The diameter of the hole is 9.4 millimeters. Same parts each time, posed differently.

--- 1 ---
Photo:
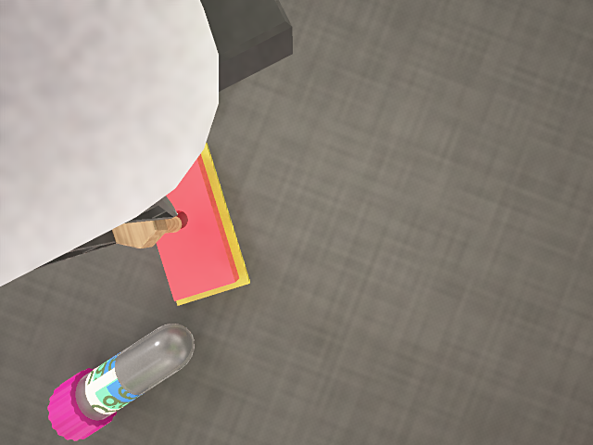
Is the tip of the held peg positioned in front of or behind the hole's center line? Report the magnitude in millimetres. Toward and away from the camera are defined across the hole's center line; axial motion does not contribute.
in front, 3.7 mm
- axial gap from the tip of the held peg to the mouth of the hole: 15.6 mm

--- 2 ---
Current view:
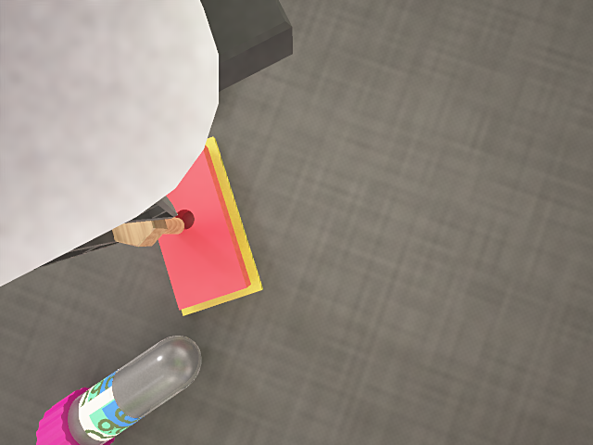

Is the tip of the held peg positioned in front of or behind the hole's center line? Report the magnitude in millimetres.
behind, 2.4 mm
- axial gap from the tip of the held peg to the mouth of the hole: 2.0 mm

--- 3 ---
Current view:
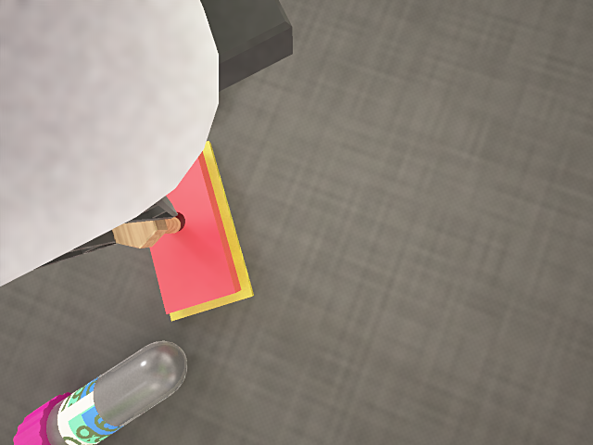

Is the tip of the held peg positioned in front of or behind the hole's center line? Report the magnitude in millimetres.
behind, 0.6 mm
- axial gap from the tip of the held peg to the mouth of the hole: 0.6 mm

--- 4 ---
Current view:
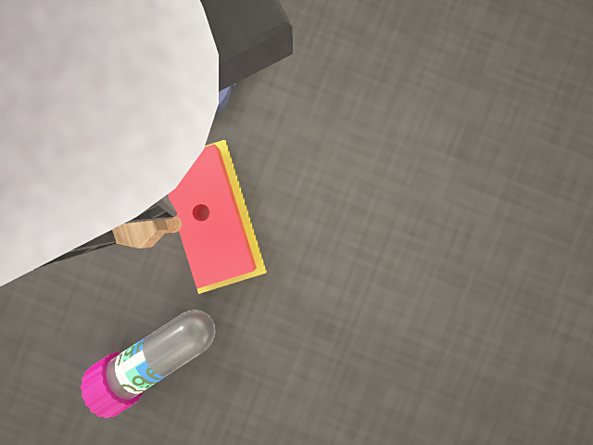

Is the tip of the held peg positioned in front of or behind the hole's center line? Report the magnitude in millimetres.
behind, 4.0 mm
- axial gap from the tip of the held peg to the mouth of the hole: 26.4 mm

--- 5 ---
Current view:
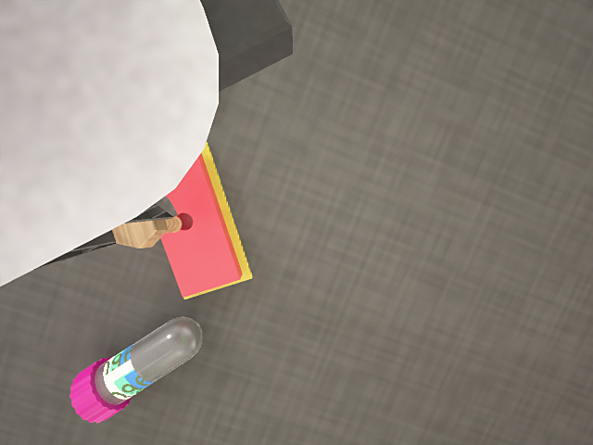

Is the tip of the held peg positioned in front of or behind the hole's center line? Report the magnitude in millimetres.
in front, 2.3 mm
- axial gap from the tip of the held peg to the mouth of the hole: 21.5 mm

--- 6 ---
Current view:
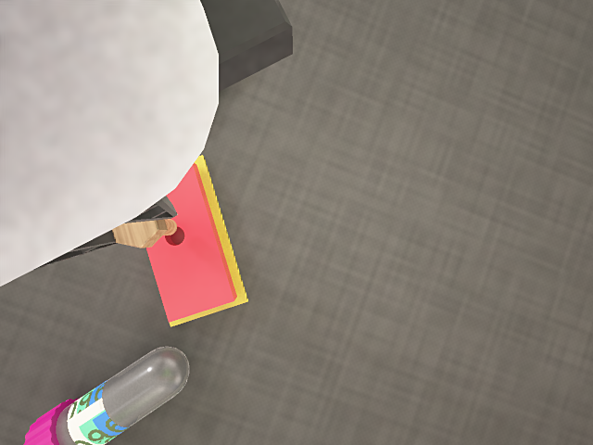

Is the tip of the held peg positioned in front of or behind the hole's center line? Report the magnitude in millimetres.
behind, 0.4 mm
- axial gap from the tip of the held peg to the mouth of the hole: 8.6 mm

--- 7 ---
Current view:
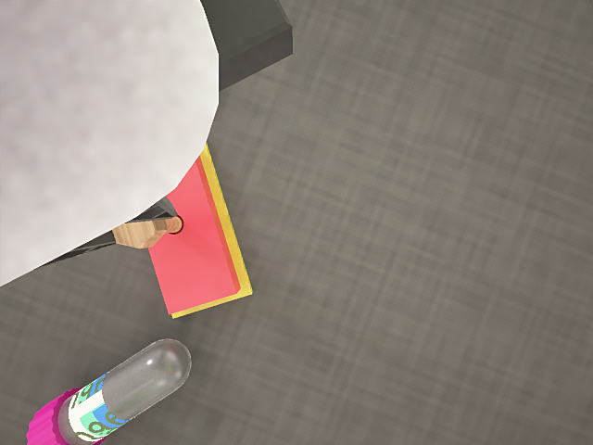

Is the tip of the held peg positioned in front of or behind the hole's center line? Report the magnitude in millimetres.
0.0 mm
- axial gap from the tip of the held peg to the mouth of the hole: 0.2 mm

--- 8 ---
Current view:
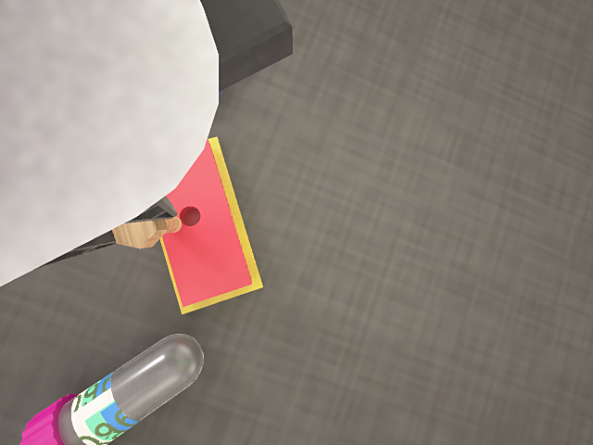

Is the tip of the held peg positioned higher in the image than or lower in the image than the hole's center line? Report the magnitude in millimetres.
lower, 3.9 mm

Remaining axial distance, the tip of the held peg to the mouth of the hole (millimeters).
Can't tell exactly when looking along the axis: probably 0 to 6 mm. A look from the side would help.
